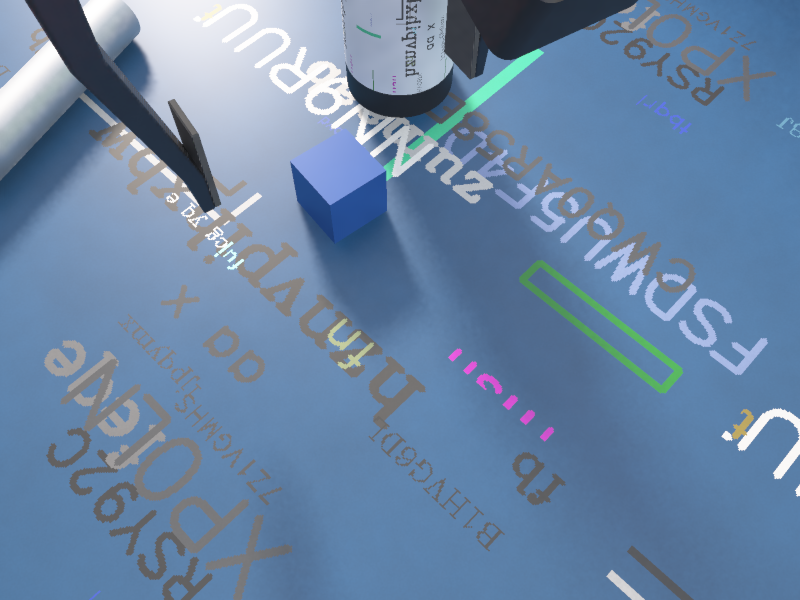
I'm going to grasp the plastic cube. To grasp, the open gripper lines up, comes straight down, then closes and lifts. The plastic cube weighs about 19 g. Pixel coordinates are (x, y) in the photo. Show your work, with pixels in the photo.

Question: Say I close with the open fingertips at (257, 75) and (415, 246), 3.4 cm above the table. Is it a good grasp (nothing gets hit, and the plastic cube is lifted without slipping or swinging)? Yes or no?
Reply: Way in: clear.
Between the pads: nothing. They close 0.6 cm short of it.
Answer: No
